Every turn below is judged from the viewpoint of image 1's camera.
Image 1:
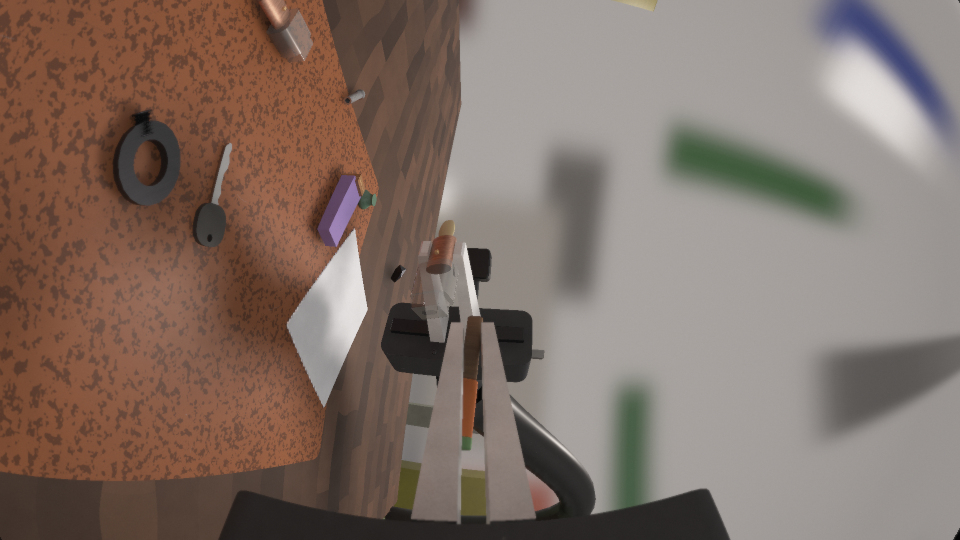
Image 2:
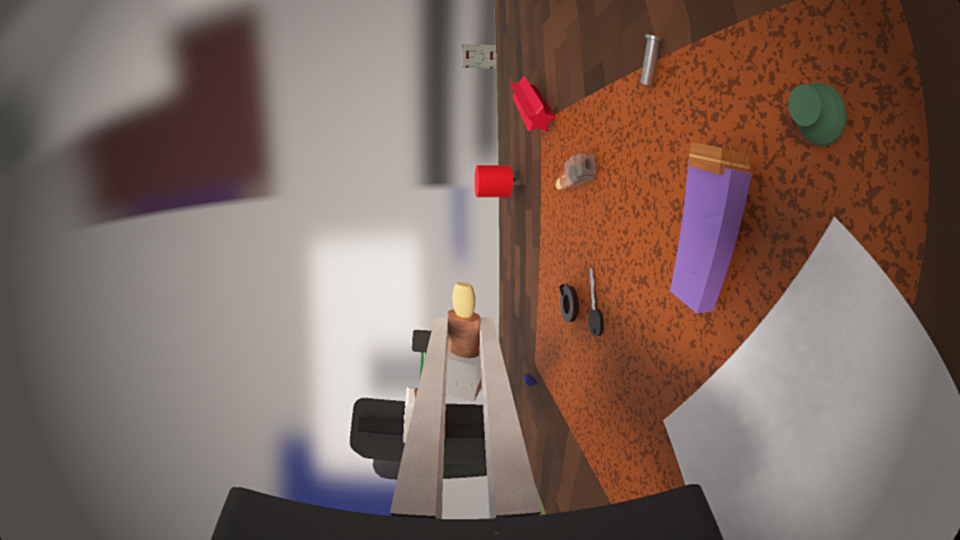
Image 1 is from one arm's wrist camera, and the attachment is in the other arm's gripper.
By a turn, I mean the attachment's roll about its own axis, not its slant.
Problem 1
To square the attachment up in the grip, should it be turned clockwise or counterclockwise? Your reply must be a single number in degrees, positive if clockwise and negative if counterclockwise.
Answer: 20
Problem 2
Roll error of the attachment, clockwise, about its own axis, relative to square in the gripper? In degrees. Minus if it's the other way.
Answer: -20
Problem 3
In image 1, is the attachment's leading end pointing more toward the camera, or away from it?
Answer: Toward
